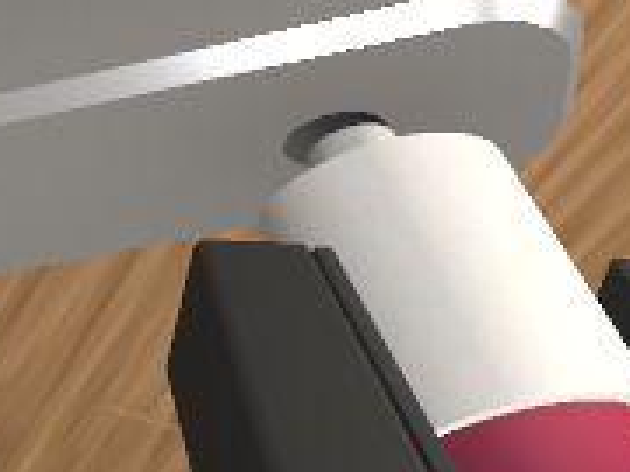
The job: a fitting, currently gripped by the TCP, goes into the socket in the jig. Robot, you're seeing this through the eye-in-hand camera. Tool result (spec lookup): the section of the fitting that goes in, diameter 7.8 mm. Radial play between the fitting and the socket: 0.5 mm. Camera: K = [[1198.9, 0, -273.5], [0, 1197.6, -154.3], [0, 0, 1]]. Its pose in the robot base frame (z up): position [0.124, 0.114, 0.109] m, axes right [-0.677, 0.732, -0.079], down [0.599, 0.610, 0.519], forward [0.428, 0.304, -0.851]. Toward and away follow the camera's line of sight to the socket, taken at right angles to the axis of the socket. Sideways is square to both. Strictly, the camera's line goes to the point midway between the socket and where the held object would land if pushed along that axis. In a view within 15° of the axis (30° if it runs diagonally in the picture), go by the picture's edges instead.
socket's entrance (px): (335, 139)
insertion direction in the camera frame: [0.00, -0.69, 0.73]
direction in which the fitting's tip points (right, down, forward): [-0.09, -0.68, 0.72]
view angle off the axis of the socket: 61°
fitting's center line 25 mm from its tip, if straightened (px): (477, 437)
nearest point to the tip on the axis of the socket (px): (343, 158)
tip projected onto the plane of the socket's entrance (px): (341, 128)

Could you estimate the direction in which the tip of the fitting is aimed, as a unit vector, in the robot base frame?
[-0.04, -0.26, -0.96]

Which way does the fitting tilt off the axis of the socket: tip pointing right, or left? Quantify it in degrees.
left, 4°

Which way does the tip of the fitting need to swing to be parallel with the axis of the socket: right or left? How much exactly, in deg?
right, 4°

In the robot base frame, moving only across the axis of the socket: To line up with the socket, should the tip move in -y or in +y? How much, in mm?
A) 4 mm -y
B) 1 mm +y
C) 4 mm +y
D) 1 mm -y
B

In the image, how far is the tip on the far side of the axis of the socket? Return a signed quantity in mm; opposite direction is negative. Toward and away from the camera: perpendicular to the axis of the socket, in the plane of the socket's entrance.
-2

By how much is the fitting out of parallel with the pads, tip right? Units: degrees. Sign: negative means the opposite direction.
-8

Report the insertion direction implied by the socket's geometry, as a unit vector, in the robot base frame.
[-0.10, -0.20, -0.97]
